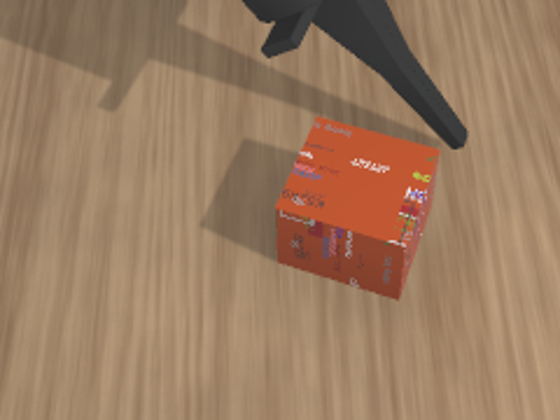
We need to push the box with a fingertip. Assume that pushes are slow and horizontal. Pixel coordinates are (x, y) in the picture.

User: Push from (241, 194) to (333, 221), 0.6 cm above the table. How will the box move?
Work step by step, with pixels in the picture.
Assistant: In the picture, it goes mostly right.
The center of mass is at (357, 207). Projected to the push's height, it's at (356, 227).
The push's line passes through the center of mass.
Pushing right, through the center of mass, slides it with almost no turn.
Answer: It slides along with almost no turn.
